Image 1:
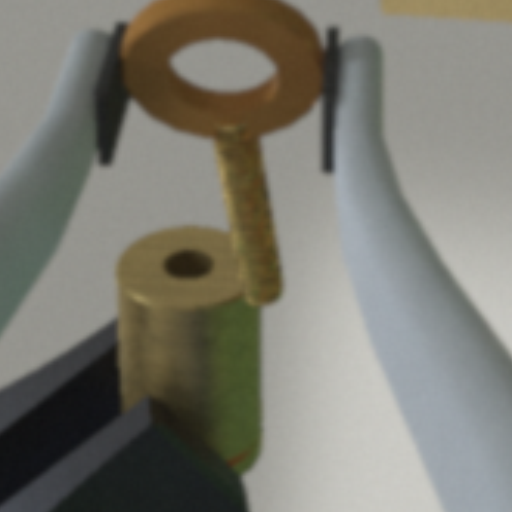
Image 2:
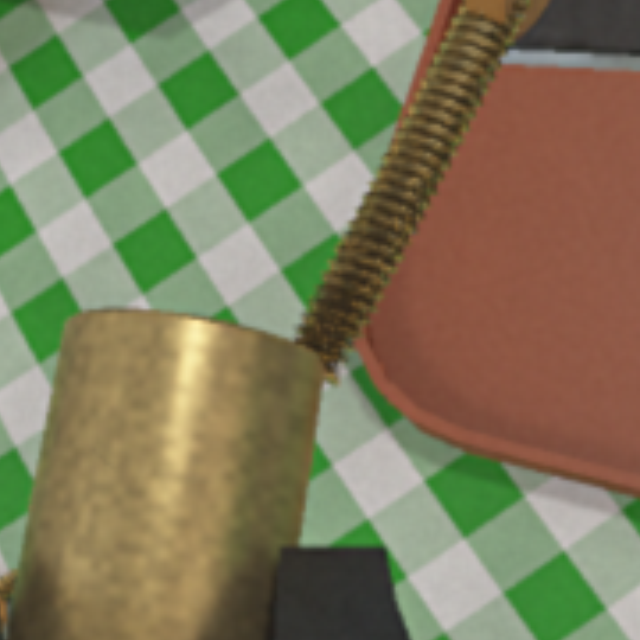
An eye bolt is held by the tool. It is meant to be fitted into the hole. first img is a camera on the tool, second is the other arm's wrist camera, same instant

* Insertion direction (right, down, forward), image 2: [-0.14, 0.88, -0.46]
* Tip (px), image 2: (307, 371)
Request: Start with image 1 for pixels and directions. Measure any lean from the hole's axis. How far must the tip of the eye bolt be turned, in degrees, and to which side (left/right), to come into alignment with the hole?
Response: 6 degrees, left
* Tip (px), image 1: (263, 289)
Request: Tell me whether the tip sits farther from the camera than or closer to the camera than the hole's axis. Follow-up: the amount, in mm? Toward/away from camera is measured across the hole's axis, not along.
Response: 7 mm closer
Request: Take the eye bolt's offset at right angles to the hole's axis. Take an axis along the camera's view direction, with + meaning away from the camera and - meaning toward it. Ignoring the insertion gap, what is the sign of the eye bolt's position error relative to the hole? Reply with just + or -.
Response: -
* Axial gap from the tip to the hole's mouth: 1 mm
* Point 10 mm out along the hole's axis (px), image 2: (219, 203)
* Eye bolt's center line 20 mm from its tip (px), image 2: (433, 128)
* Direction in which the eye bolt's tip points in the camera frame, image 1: [0.13, 0.65, 0.75]
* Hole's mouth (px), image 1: (188, 264)
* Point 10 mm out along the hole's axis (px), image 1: (186, 193)
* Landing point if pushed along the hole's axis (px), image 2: (305, 384)
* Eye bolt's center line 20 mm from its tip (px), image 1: (244, 183)
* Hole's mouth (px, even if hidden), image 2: (195, 344)
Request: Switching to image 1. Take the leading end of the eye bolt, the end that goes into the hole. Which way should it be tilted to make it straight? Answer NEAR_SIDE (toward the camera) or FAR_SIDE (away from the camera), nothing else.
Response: NEAR_SIDE
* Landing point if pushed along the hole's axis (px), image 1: (263, 296)
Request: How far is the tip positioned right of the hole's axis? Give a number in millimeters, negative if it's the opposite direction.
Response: 9
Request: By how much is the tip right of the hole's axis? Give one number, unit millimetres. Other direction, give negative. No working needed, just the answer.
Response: 9
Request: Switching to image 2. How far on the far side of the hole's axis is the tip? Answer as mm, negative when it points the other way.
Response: 8
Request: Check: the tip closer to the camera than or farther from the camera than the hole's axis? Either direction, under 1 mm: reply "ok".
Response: Farther
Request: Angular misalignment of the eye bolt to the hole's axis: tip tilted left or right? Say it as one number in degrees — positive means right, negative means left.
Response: -19
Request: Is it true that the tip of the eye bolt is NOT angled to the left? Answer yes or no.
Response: no
